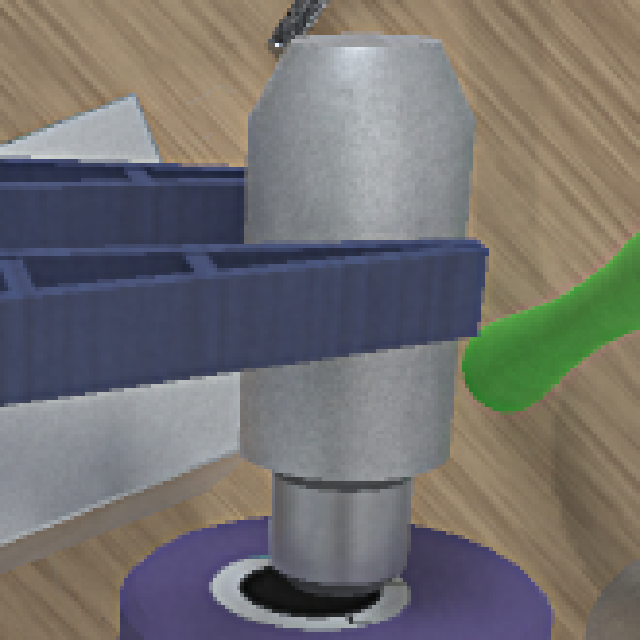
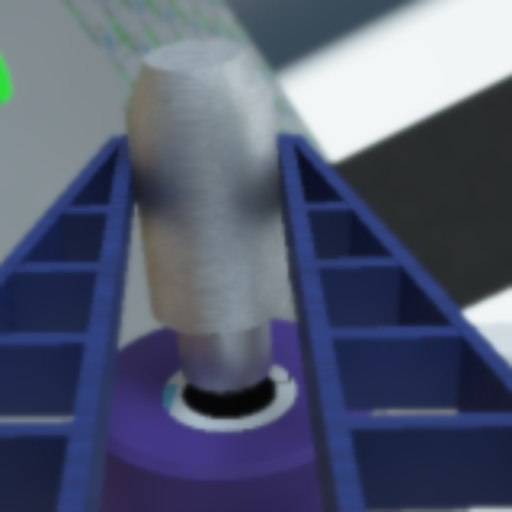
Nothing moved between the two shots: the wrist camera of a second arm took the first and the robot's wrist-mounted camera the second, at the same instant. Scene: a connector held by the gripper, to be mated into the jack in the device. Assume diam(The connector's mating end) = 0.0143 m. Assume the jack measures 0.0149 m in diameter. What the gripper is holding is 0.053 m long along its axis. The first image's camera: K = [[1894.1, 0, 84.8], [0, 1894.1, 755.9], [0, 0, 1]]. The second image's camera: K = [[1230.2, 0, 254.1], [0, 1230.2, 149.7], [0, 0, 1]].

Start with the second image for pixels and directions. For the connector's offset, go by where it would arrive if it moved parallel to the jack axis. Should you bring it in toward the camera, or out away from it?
In toward the camera
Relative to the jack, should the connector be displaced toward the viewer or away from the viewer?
Toward the viewer
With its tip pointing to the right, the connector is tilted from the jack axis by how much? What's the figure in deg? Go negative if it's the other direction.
3
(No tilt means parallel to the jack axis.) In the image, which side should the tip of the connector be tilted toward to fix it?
Left
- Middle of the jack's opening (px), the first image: (310, 589)
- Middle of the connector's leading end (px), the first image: (336, 579)
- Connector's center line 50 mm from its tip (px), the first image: (363, 74)
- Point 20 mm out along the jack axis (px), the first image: (321, 404)
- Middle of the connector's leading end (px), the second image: (228, 377)
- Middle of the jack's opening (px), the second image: (229, 392)
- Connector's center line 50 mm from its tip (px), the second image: (195, 74)
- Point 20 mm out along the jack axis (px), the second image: (222, 277)
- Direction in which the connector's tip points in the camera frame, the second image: [0.09, 0.92, 0.38]
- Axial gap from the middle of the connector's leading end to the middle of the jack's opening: 0.9 mm
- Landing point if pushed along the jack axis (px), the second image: (229, 382)
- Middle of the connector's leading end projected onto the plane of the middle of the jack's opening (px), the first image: (336, 587)
